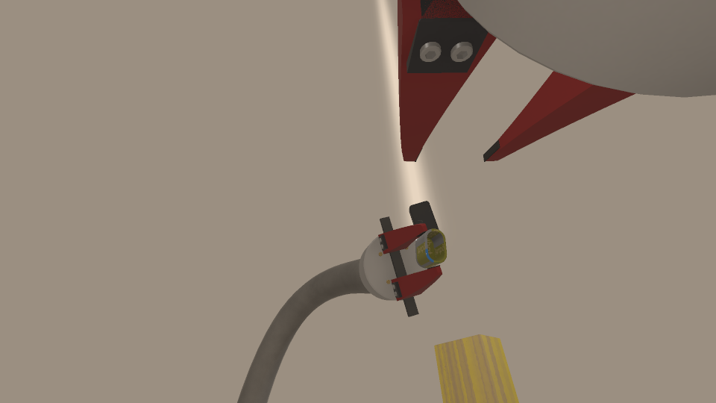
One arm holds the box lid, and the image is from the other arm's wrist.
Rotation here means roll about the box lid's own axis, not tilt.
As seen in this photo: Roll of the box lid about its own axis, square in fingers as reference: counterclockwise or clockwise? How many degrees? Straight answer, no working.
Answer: 16.9 deg clockwise
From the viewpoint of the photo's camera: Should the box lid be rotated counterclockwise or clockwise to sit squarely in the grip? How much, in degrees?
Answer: 16.9 deg counterclockwise
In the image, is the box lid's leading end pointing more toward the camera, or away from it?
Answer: toward
